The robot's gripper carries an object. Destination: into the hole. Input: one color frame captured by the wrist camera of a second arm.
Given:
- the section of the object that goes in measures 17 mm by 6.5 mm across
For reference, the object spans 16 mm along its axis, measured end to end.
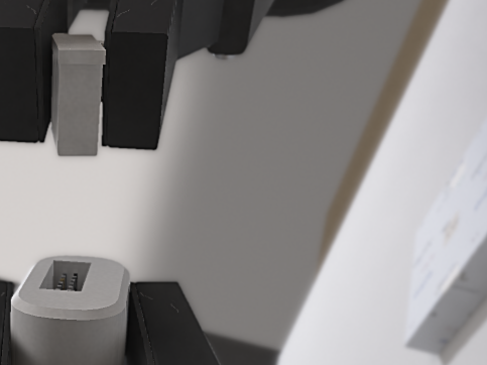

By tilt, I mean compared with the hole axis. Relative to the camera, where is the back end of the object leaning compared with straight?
Toward the camera
